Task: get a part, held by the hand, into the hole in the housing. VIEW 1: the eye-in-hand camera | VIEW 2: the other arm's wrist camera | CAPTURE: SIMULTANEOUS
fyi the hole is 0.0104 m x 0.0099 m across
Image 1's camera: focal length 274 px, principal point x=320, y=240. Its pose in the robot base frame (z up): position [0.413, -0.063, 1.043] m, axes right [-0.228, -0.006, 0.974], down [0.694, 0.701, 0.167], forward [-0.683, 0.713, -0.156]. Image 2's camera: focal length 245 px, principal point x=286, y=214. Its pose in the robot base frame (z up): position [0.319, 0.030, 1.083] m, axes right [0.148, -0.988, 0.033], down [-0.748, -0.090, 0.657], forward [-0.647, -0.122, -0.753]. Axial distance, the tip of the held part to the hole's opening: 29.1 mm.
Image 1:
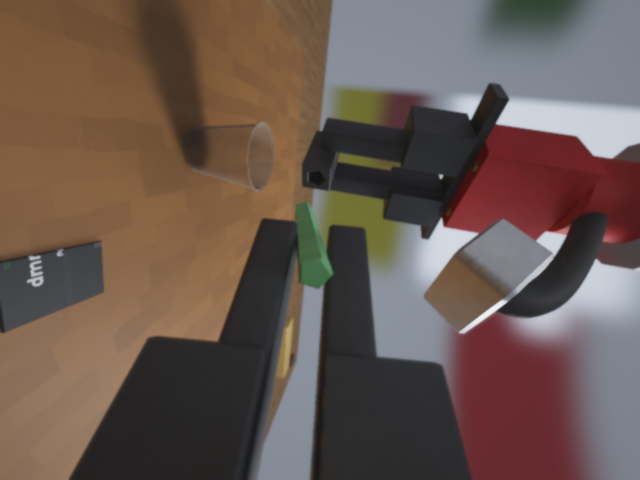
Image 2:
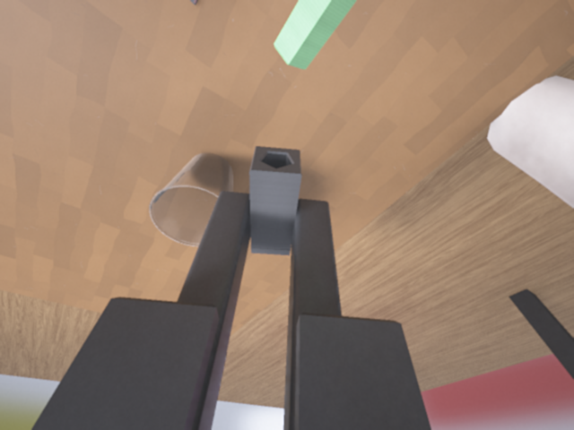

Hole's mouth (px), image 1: x=315, y=178
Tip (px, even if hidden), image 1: x=303, y=210
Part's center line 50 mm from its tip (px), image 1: x=309, y=245
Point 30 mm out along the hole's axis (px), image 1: x=303, y=213
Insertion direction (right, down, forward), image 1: [0.20, -0.74, 0.64]
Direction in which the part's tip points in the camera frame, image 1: [-0.10, -0.34, 0.93]
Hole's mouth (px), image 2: x=276, y=159
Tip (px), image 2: x=289, y=56
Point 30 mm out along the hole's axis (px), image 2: x=284, y=51
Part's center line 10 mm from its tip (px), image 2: x=315, y=17
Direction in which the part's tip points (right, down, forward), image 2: [-0.56, 0.40, 0.72]
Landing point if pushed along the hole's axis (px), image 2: x=281, y=159
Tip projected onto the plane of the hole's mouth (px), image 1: x=315, y=176

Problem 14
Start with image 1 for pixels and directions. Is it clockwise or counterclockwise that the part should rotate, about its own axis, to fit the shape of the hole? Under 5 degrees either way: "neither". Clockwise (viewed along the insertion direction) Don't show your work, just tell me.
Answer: neither

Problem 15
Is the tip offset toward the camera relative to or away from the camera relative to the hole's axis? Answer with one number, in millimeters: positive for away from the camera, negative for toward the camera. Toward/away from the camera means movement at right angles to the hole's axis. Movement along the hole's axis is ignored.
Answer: -1.4

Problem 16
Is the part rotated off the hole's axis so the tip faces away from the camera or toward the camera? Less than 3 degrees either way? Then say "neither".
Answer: Away

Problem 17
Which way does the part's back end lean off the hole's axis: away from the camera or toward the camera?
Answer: Toward
